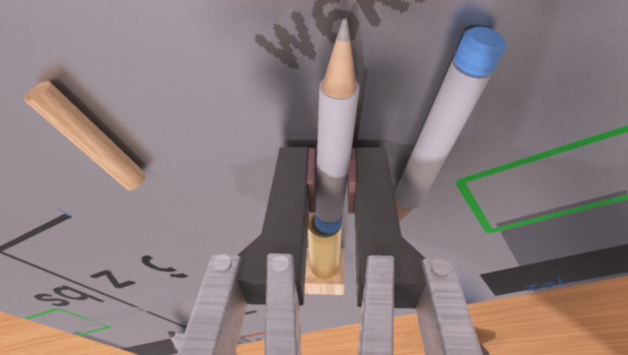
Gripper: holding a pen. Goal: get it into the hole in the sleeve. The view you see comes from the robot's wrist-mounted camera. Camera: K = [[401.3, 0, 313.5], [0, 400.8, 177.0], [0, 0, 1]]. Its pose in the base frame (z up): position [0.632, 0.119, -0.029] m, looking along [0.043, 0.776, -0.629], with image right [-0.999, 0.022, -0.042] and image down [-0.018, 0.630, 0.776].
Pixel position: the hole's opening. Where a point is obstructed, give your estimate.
(324, 222)

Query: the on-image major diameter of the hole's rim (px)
28 px

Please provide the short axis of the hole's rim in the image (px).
23 px

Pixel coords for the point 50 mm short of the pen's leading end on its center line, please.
(335, 131)

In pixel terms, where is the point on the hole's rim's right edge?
(338, 223)

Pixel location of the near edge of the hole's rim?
(324, 235)

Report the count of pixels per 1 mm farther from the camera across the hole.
2.2

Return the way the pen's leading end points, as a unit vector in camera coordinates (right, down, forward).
[-0.02, 0.63, 0.78]

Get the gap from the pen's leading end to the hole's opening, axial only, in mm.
0.3 mm

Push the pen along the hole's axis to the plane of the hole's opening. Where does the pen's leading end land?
(328, 223)

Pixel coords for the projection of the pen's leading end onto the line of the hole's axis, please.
(324, 222)

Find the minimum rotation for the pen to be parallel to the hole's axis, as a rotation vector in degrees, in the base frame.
[0, 0, 2]

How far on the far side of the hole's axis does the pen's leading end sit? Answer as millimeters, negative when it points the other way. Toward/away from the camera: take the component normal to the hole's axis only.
-0.3

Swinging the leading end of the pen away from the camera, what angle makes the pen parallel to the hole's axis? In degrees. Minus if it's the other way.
0

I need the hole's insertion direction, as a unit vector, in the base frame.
[0.00, 1.00, 0.00]

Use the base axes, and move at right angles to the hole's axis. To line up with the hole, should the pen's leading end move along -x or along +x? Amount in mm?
+x, 1.4 mm

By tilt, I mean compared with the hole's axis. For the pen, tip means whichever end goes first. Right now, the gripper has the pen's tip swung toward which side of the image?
Left

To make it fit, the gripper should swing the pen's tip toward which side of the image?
Right

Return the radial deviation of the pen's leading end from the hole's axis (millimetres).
1.4 mm
